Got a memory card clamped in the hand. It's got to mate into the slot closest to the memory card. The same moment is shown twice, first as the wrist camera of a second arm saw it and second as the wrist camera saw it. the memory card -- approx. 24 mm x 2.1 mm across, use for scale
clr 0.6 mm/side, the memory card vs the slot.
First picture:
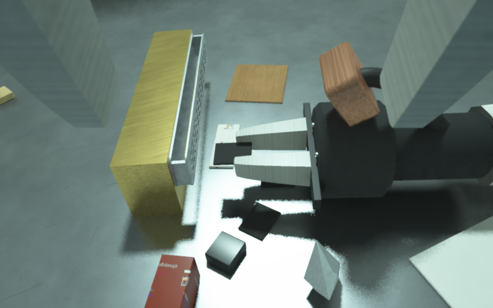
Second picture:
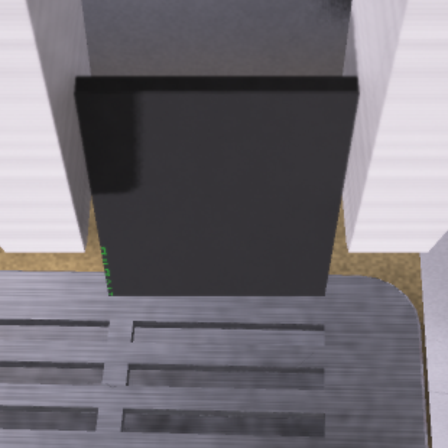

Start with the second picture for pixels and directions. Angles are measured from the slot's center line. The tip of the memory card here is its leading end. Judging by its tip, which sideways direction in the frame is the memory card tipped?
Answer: Left

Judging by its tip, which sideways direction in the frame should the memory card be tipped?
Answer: Right

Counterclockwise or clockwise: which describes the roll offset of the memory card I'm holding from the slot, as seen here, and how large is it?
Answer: Counterclockwise, 3°.

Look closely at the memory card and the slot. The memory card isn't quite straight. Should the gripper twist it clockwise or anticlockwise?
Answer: clockwise

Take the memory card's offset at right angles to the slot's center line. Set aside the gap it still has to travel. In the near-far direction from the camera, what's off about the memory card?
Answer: It's too far from the camera.

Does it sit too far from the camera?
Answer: Yes.
